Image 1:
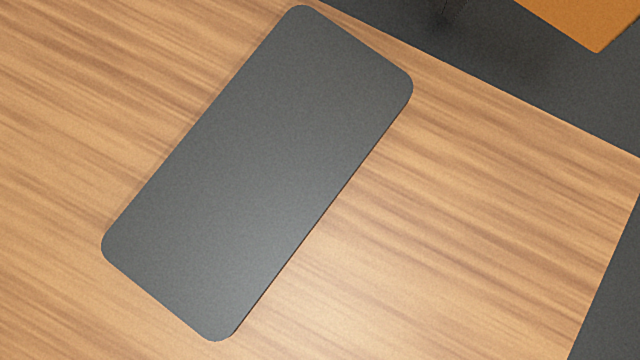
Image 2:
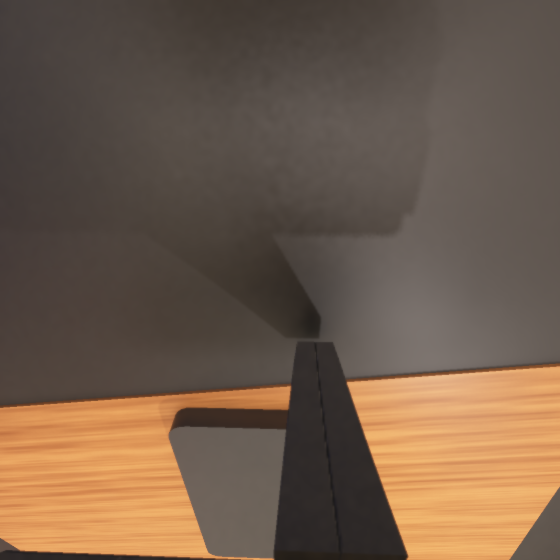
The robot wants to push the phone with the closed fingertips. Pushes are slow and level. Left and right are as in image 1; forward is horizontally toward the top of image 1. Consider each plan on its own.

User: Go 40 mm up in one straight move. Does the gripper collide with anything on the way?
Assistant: No

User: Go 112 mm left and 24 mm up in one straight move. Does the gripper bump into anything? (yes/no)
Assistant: no

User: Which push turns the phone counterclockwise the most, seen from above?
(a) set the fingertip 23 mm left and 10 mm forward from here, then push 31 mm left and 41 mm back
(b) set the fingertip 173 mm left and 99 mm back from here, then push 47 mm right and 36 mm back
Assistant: (b)

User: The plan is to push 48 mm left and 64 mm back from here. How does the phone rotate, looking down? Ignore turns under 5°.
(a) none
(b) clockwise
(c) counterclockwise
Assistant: b

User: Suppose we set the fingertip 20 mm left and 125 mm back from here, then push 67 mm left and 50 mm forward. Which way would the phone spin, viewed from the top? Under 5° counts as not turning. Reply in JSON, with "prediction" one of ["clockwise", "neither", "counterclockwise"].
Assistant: {"prediction": "counterclockwise"}

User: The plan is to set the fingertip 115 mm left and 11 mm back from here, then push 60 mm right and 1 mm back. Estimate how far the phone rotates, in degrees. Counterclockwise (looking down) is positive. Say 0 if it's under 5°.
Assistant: -18

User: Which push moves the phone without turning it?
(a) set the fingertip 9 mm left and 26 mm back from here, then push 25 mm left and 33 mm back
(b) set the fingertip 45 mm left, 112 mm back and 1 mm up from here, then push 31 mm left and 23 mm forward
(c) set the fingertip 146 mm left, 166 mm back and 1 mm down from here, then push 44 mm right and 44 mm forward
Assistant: (b)

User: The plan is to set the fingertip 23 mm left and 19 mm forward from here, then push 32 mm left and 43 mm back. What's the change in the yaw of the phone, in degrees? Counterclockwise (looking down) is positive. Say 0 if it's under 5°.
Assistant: 0

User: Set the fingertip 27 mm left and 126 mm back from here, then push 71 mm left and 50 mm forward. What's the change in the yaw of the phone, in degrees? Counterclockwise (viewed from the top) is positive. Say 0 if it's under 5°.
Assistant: 0

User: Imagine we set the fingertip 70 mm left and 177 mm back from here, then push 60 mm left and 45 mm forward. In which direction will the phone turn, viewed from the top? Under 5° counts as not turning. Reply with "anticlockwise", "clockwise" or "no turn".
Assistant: clockwise

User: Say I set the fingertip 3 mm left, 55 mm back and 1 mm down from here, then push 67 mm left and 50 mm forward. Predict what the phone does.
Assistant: It slides, and turns counterclockwise by about 35° (seen from above).

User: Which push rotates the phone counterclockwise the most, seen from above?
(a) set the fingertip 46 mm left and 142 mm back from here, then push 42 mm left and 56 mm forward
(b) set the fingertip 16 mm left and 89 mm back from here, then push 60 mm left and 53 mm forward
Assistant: (b)

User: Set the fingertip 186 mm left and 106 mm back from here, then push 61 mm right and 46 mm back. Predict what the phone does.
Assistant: It slides, and turns counterclockwise by about 30° (seen from above).
